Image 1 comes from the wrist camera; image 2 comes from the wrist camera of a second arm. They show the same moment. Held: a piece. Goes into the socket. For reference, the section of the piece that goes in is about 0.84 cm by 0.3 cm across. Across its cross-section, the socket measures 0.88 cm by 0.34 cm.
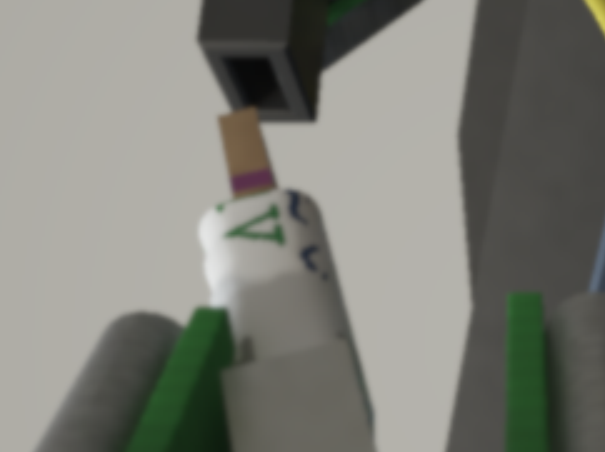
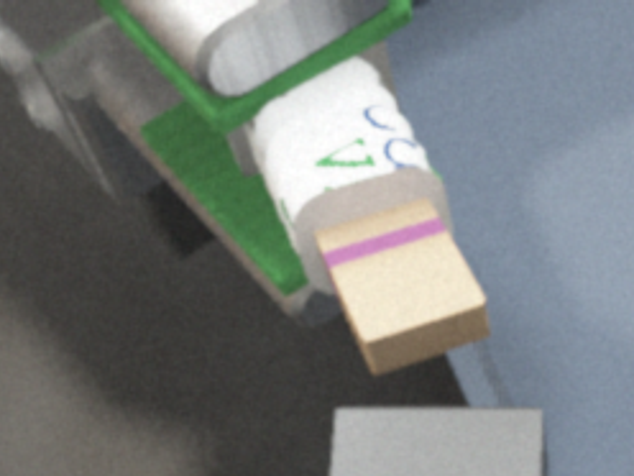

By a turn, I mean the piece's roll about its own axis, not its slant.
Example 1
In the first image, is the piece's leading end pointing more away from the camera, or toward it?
away
